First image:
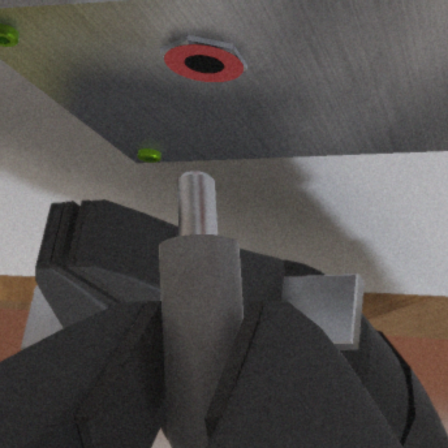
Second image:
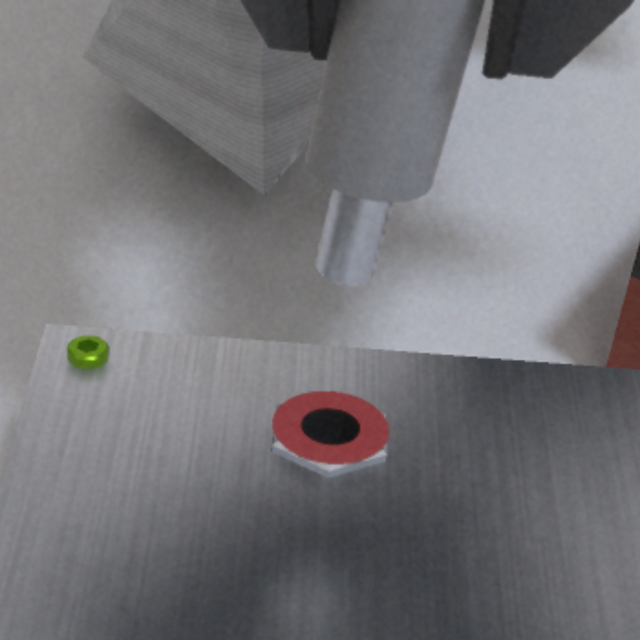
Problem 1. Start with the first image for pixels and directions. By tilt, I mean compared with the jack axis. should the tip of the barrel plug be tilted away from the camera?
no

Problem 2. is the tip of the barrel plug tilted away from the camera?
yes

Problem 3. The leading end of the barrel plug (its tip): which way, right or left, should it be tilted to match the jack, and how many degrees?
Right, 6°

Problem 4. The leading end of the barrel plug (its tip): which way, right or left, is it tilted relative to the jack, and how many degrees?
Left, 6°
